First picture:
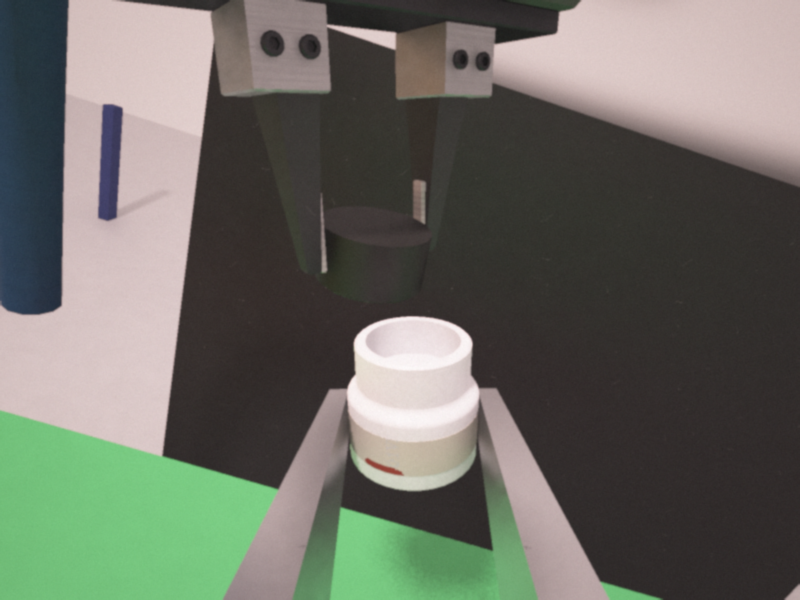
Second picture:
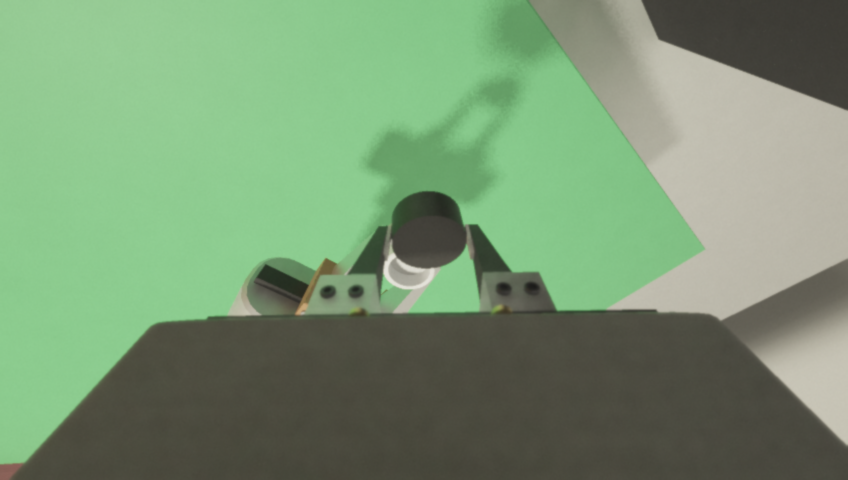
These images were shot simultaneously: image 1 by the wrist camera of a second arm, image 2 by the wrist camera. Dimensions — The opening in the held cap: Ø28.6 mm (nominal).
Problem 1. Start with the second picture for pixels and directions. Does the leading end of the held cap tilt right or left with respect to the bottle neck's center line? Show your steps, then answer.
Leading end at (426, 218)
10 mm back along its center line: (428, 234)
If it were straight, that would be at (426, 230)
The difference has a component of 1.9 px right
At about 2.34 px/mm, that's 1.9 / 2.34 = 0.8 mm
Its back end leans asin(0.8 / 10) = 5° that way, so its leading end points left
Final answer: left
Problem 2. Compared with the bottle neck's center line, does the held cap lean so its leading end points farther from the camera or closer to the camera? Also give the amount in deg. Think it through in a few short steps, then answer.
If it were straight, the held cap would be seen about 30° from end-on
It's seen about 41° from end-on
Its back end leans 41 - 30 = 11° farther from the camera, so its leading end points closer to the camera
Final answer: 11° closer
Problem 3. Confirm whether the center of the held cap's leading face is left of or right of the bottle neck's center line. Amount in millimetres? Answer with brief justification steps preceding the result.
Leading end at (426, 218), bottle neck at (409, 270)
Gap along the axis ≈ 4.3 mm
Pushed straight on, it lands at (426, 214)
Its miss has a component of 15.4 px right
Scale that way ≈ 2.03 px/mm
Offset = 15.4 / 2.03 = 7.6 mm
Final answer: 7.6 mm right
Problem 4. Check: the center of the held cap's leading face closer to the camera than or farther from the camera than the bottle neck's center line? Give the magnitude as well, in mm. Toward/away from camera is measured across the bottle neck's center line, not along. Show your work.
The second picture: leading end at (426, 218), bottle neck at (409, 270)
The first picture: leading end at (369, 277), bottle neck at (413, 339)
Let g be the gap along the axis, d the offset away from the second picture's camera, and s the offset to the right in the second picture
s ≈ 7.6 mm
In the second picture it looks -23.7 mm out along the axis: 0.64 g + 0.77 d - 0.03 s = -23.7
In the first picture it looks 18.0 mm out along the axis: 0.9 g - 0.36 d + 0.24 s = 18.0
Solving: g = 4.3 mm, d = -34.1 mm
Final answer: 34.1 mm closer
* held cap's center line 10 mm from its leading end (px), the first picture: (373, 246)
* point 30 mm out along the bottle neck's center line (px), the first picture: (413, 208)
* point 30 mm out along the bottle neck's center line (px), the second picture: (406, 313)
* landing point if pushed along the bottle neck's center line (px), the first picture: (369, 291)
